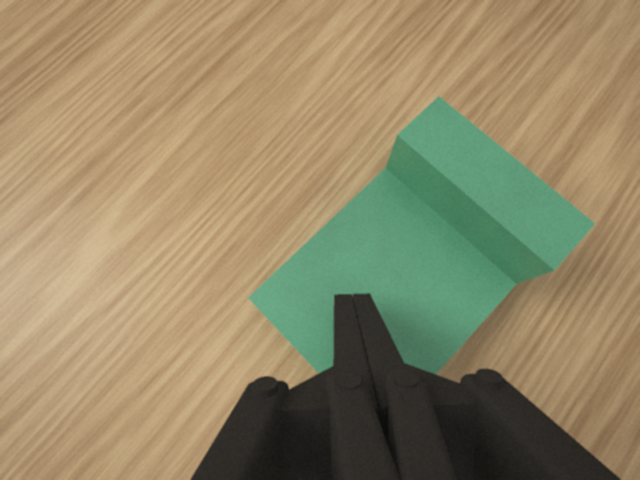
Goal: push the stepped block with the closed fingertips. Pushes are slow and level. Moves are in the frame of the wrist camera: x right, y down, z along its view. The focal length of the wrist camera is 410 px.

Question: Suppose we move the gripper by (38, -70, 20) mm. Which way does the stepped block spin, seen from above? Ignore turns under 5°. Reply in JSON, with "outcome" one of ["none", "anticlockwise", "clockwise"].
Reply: {"outcome": "clockwise"}

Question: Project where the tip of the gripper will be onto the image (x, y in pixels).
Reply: (455, 107)

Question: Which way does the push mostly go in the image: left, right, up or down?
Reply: up

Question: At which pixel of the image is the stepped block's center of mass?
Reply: (420, 251)
